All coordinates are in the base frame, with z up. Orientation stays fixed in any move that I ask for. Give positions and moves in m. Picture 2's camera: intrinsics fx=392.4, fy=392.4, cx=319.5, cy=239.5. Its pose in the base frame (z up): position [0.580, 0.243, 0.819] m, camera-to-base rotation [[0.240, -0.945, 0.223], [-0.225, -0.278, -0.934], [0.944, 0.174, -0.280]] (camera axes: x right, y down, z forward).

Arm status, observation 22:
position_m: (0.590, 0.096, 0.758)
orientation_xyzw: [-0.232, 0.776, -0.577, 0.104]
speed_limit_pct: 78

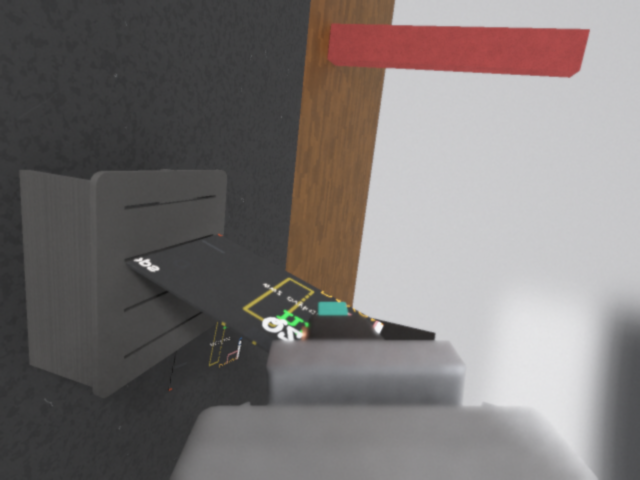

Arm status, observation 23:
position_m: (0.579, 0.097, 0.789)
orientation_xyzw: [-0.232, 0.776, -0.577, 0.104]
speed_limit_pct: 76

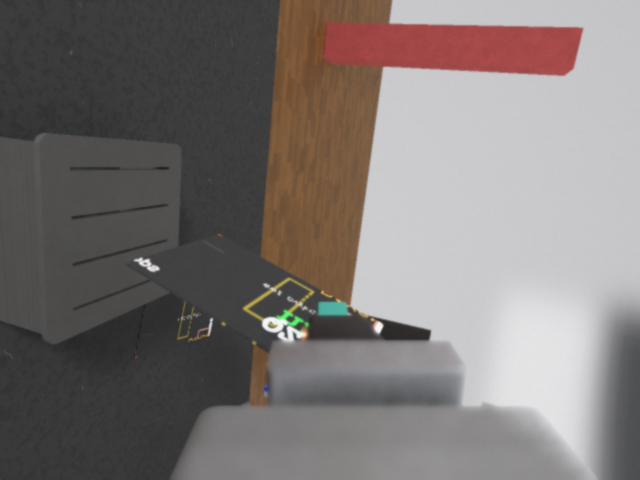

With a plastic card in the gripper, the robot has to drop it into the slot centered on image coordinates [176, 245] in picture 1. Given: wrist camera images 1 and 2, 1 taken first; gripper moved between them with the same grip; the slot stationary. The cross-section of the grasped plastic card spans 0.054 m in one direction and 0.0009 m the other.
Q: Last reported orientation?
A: [-0.232, 0.776, -0.577, 0.104]
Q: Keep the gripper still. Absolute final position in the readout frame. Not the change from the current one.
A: (0.579, 0.097, 0.789)
